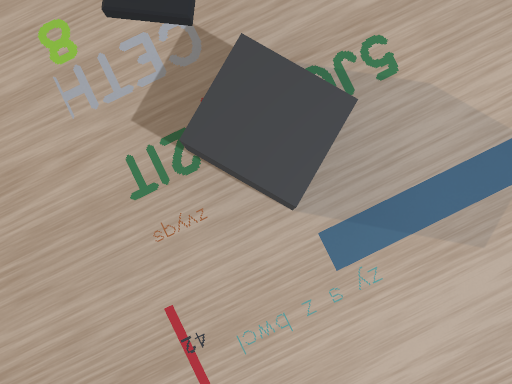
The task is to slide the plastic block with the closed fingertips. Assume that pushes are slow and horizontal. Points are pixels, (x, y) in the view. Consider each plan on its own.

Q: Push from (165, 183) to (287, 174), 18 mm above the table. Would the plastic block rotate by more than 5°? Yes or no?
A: Yes

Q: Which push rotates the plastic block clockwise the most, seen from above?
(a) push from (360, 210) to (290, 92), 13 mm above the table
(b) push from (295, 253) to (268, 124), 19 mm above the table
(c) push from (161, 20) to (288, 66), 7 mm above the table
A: (c)

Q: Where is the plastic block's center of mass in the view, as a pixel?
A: (268, 125)
